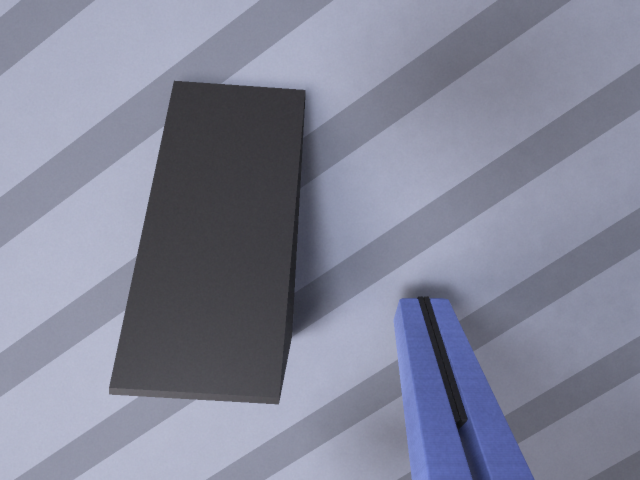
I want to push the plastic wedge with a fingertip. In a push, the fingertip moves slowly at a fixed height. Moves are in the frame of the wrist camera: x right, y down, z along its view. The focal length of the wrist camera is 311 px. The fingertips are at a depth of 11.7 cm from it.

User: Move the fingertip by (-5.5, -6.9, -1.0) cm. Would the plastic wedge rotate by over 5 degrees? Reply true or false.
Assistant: true
